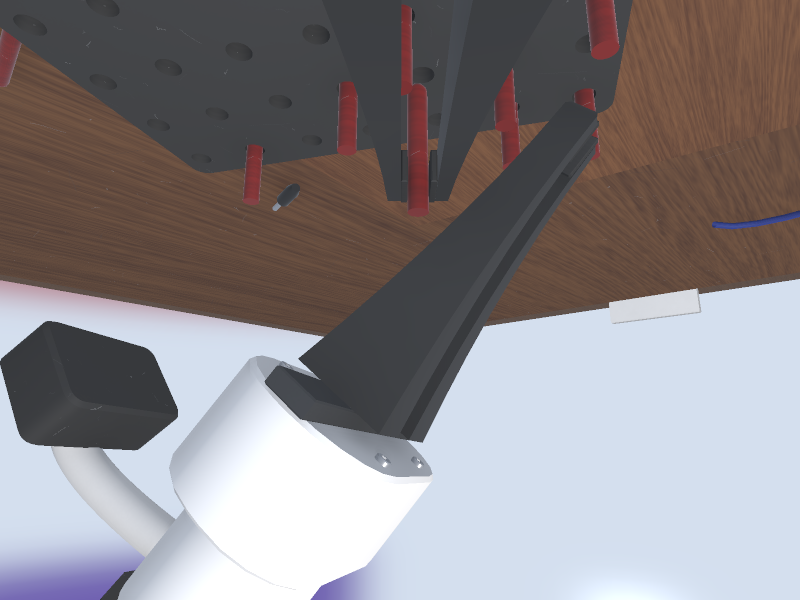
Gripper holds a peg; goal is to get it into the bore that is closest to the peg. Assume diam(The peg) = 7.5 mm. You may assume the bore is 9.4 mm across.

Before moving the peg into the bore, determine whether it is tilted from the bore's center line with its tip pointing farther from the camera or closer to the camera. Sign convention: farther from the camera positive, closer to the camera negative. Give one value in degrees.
0

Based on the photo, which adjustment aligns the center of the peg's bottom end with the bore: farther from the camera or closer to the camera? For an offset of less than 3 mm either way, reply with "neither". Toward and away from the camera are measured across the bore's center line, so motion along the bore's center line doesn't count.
farther

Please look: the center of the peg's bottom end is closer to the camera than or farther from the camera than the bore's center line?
closer

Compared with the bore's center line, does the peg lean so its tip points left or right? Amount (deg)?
0 deg

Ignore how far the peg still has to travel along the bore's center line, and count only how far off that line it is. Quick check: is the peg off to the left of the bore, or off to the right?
It's off to the left.

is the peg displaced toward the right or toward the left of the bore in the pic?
toward the left
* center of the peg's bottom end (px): (416, 85)
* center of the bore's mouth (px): (422, 75)
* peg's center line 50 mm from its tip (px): (418, 211)
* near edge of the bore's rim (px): (422, 66)
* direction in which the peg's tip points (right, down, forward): [0.00, -0.97, 0.25]
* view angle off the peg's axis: 53 deg
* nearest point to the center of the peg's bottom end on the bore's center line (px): (422, 93)
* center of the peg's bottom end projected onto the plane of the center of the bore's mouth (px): (416, 67)
